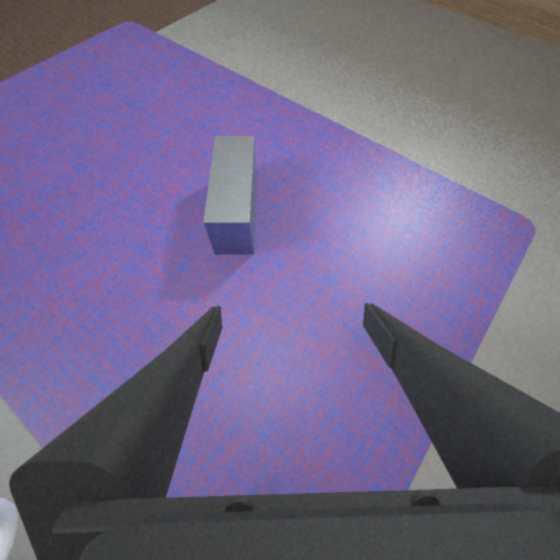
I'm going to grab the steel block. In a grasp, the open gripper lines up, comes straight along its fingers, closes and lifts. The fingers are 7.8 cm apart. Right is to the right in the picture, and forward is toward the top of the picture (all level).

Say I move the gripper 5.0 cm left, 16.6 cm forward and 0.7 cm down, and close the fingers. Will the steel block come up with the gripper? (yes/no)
no

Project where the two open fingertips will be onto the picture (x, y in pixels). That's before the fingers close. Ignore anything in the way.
(179, 125) and (275, 125)

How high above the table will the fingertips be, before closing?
6.8 cm
